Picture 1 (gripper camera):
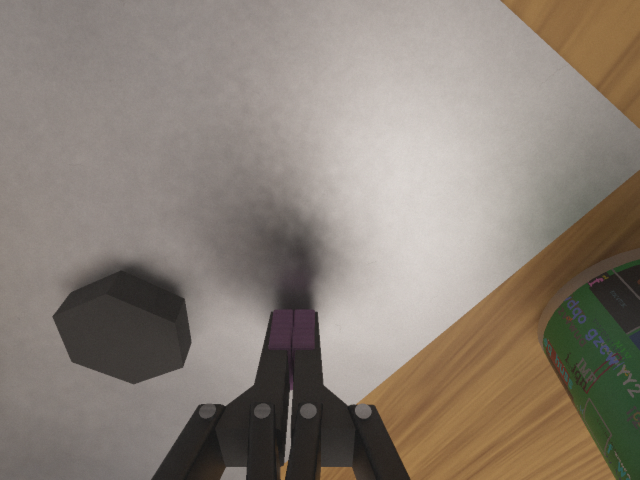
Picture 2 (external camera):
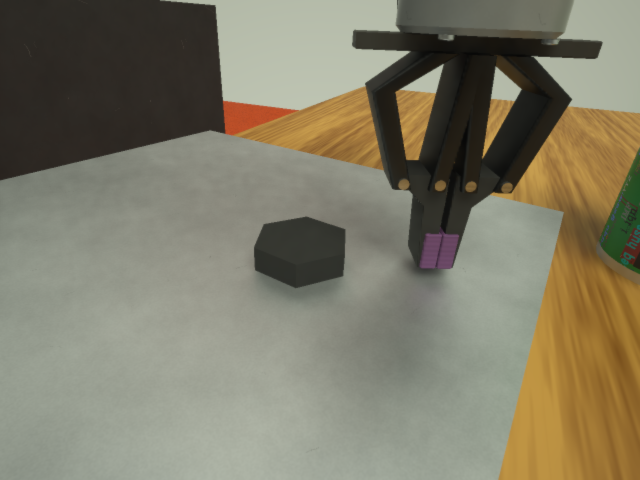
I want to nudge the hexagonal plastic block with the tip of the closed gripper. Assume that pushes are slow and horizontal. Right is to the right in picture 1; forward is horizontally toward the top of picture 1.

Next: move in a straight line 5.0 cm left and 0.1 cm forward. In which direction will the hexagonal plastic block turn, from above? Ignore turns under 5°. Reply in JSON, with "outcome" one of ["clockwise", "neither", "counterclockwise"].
{"outcome": "neither"}
